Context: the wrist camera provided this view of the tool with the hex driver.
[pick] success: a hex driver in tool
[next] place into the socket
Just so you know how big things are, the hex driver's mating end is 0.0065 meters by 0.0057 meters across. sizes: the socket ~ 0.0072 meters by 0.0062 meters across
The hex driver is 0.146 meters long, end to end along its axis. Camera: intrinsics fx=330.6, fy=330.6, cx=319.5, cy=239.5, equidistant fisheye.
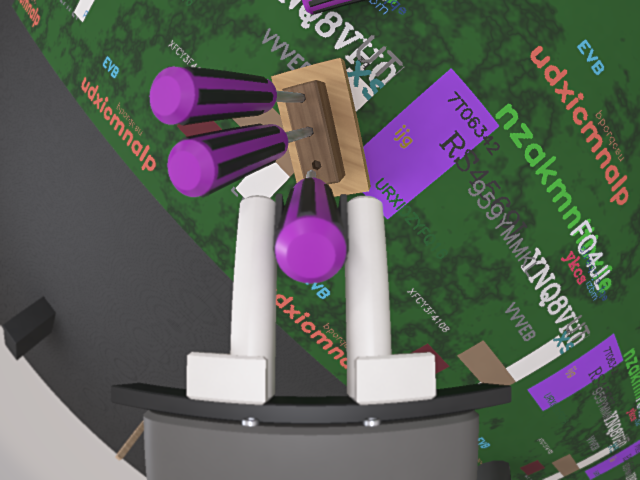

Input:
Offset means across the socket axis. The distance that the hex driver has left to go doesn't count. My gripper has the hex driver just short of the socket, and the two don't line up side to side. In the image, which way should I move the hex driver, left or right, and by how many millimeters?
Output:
Right, 1.7 mm

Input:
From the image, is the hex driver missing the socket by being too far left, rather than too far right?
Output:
Yes

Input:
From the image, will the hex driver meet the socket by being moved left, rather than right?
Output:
No

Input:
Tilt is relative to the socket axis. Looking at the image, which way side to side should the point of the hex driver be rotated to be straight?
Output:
Right

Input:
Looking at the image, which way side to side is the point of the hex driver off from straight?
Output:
Left

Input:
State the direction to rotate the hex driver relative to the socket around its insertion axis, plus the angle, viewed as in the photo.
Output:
counterclockwise, 13°

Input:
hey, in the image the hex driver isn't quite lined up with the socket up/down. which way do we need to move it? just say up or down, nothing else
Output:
up

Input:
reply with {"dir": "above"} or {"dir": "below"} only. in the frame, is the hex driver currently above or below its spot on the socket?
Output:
{"dir": "below"}

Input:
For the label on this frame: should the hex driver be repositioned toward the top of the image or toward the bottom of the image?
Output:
Top

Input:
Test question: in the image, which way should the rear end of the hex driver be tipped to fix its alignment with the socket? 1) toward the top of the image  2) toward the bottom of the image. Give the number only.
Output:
2
